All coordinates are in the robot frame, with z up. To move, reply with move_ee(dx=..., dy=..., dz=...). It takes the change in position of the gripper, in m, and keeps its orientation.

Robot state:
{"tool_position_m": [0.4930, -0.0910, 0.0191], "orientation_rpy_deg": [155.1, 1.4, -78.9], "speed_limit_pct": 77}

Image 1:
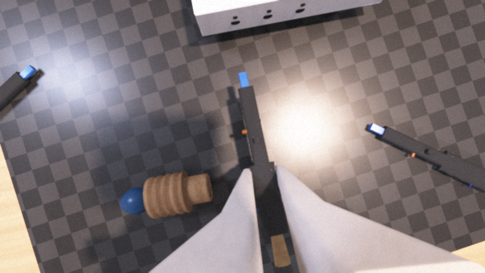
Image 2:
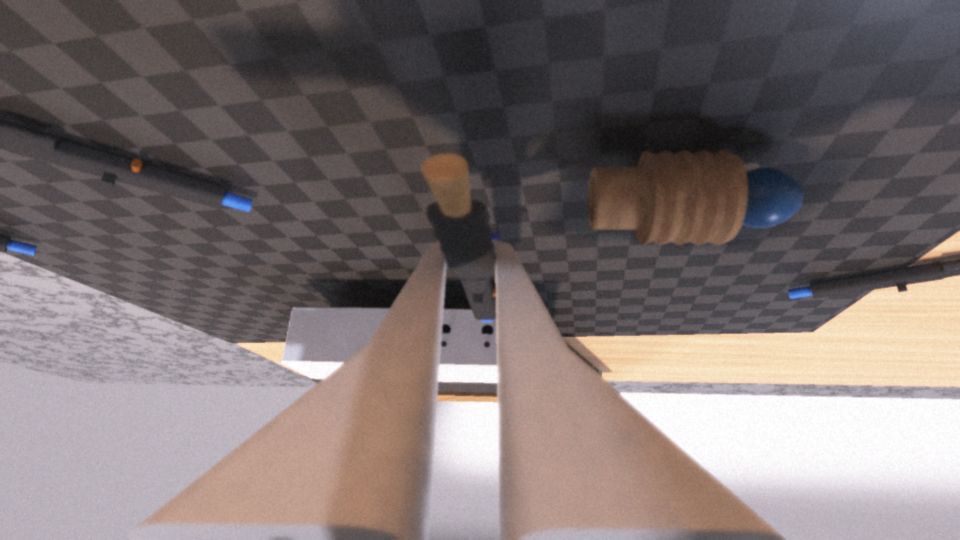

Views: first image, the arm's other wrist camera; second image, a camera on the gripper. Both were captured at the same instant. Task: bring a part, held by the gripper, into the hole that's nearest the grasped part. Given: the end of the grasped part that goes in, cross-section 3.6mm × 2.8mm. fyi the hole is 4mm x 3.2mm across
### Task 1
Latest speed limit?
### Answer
77%
